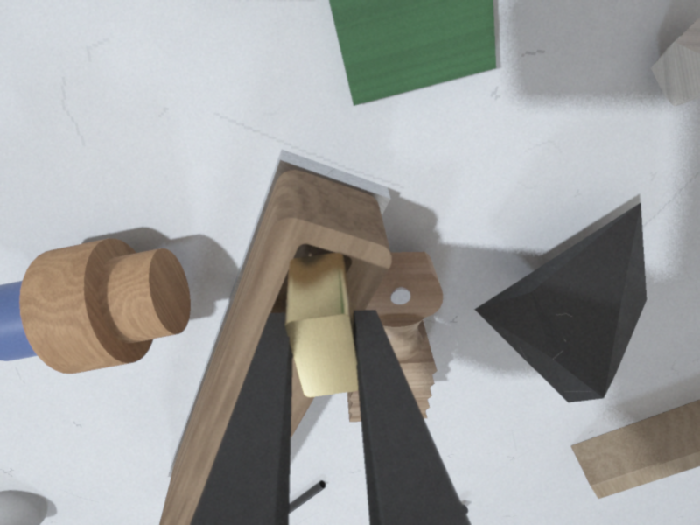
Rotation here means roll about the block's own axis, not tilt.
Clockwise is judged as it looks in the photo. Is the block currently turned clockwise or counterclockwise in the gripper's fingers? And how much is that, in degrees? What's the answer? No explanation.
7 degrees counterclockwise
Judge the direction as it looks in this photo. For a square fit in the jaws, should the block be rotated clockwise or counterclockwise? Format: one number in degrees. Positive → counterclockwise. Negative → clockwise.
-7
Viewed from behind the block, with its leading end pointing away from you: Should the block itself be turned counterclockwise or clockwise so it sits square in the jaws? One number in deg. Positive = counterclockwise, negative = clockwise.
-7
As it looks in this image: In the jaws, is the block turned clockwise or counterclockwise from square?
counterclockwise
